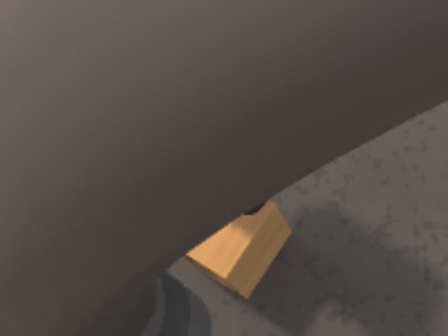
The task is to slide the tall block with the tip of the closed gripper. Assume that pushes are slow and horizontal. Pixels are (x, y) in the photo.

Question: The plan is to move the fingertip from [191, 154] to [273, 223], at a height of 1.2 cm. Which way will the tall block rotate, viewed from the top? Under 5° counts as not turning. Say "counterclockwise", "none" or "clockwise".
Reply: clockwise
